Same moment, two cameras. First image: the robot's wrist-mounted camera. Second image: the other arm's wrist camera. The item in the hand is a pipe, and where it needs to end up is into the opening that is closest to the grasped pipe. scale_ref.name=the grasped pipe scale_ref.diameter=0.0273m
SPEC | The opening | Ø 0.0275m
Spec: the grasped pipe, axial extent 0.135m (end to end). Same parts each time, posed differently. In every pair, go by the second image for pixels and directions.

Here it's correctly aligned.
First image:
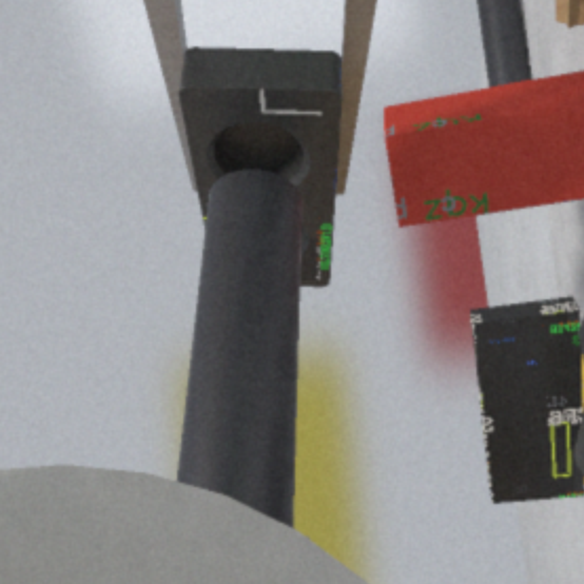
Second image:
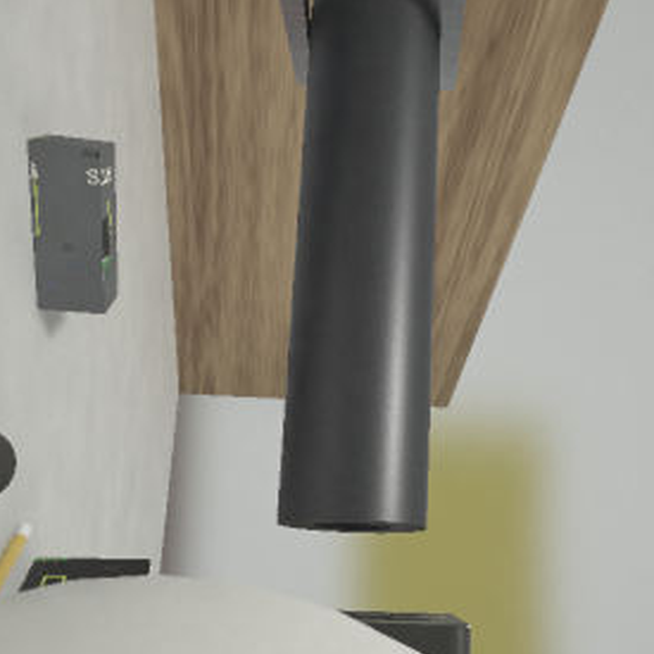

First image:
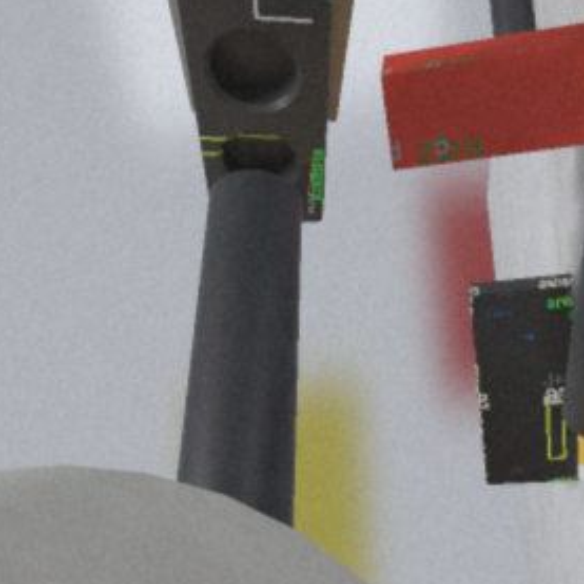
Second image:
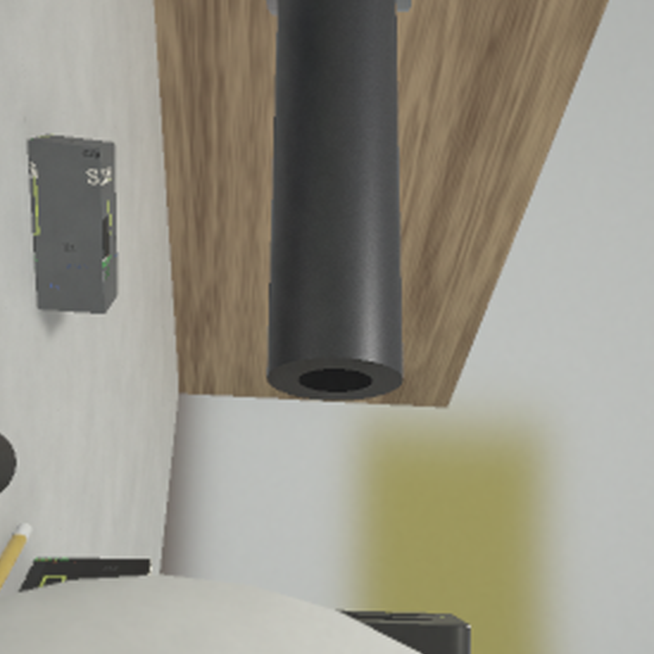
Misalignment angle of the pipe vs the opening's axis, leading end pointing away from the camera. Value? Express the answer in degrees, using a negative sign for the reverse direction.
-3
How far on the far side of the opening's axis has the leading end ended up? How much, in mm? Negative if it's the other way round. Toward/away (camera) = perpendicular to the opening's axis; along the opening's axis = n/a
+9.4
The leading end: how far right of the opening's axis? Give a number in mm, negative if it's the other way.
-4.6
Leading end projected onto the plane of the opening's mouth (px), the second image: (322, 615)
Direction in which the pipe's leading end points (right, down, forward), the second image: [0.03, 0.97, -0.25]
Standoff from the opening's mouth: 46.0 mm

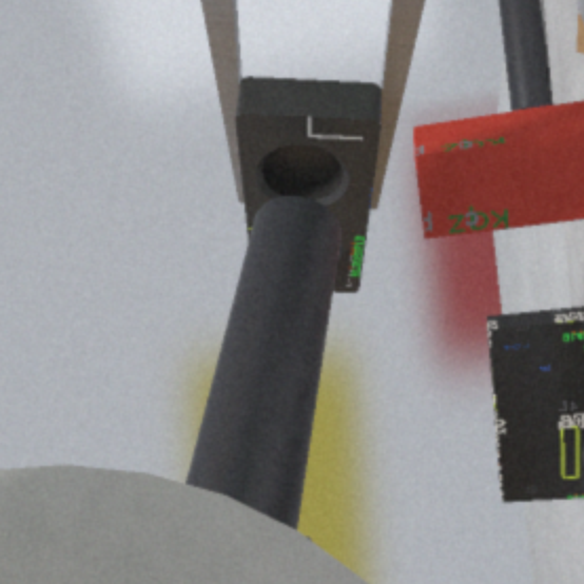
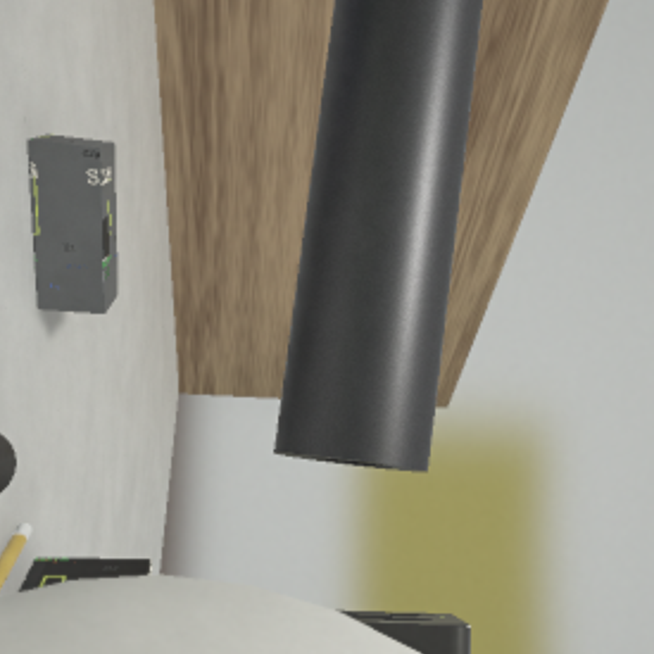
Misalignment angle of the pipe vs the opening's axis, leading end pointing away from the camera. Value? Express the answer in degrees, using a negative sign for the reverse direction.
+8
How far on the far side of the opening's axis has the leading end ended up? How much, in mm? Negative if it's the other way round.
-6.7
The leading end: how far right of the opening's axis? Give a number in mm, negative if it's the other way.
-0.7
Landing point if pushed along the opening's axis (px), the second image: (343, 617)
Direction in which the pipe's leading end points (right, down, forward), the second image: [-0.12, 0.99, -0.09]
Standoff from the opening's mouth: 26.7 mm

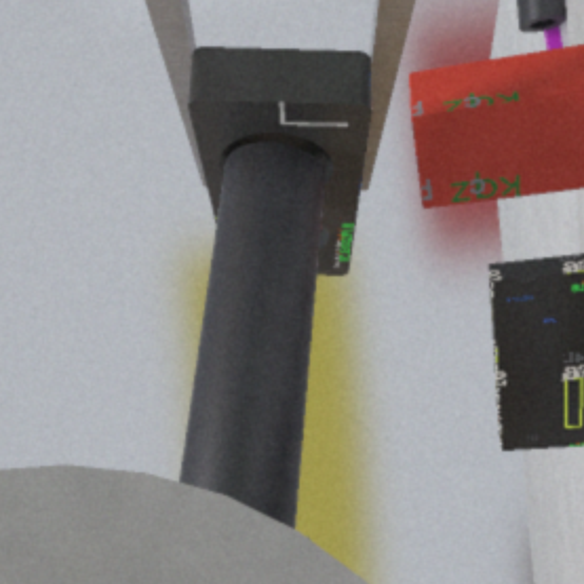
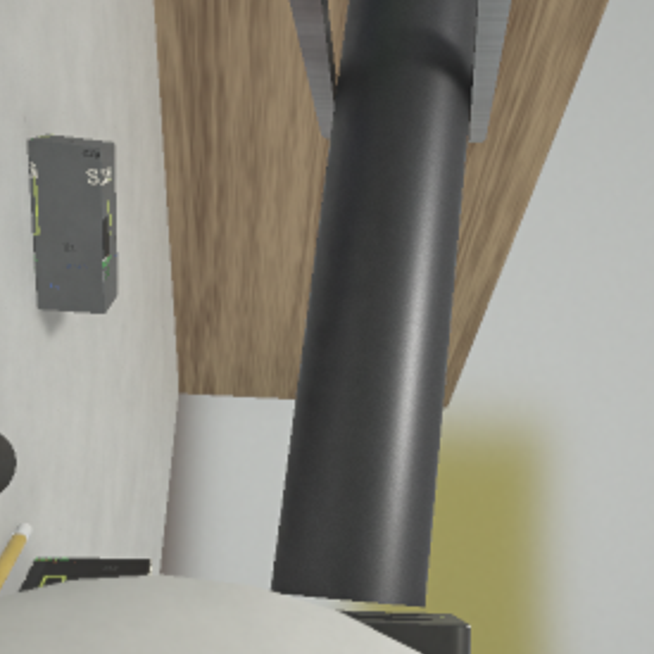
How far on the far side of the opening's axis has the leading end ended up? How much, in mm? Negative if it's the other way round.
-2.1
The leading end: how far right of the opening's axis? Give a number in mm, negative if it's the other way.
-0.1
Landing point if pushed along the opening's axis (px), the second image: (347, 617)
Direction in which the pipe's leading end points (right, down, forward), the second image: [-0.09, 0.97, -0.21]
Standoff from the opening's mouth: 3.0 mm

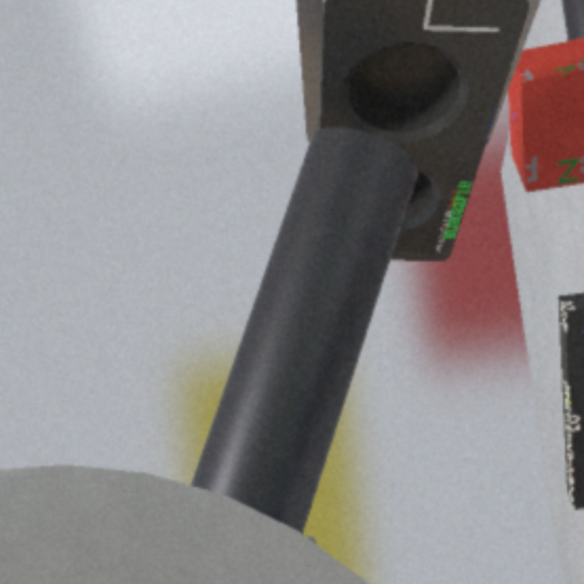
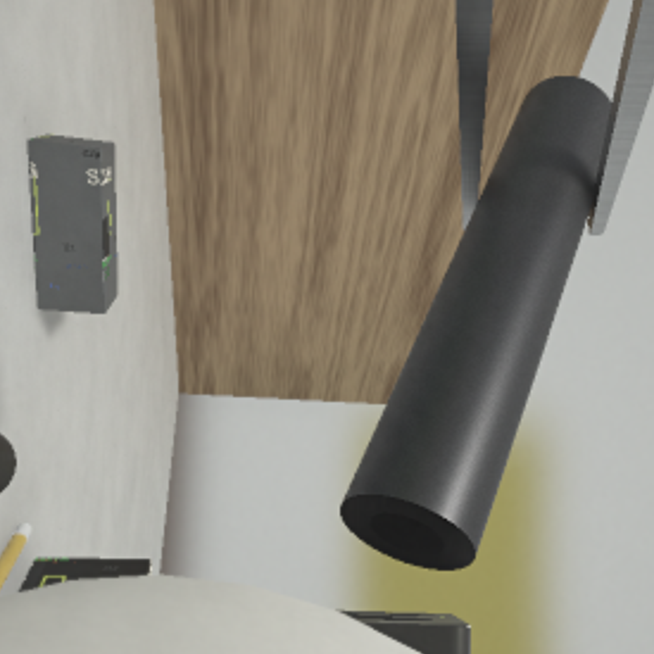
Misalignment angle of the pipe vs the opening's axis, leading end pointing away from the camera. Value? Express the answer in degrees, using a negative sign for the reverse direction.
-20
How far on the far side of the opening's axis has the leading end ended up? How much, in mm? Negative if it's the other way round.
+4.6
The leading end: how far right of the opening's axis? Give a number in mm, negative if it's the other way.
+10.1
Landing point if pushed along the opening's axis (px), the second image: (403, 617)
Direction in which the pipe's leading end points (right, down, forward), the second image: [-0.32, 0.79, -0.52]
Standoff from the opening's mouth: 15.3 mm

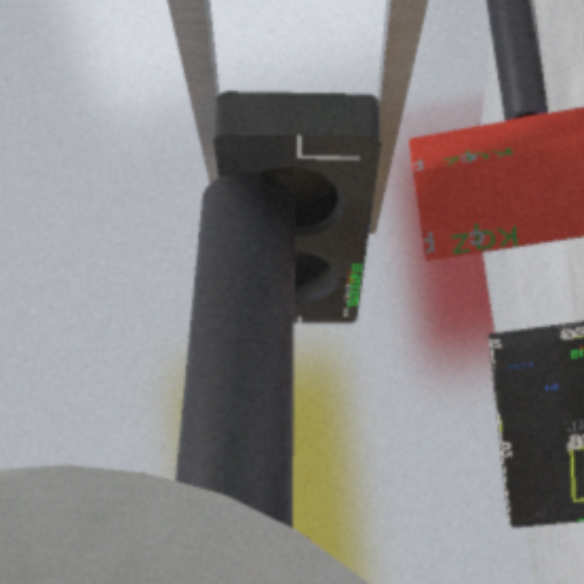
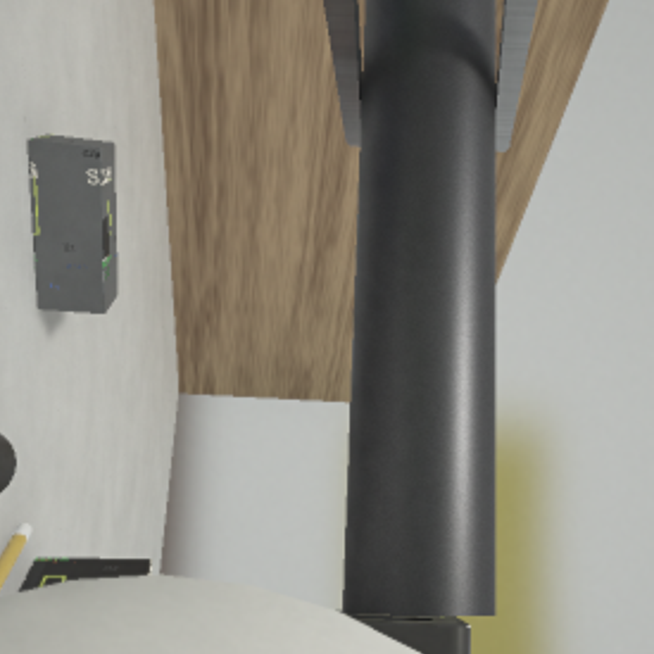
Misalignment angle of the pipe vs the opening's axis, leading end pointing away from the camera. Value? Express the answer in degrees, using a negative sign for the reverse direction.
0
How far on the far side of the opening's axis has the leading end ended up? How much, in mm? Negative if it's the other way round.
-1.3
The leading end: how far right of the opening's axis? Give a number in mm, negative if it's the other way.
+12.6
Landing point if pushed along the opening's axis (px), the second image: (419, 619)
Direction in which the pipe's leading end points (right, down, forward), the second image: [-0.02, 0.98, -0.20]
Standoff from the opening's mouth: 0.9 mm
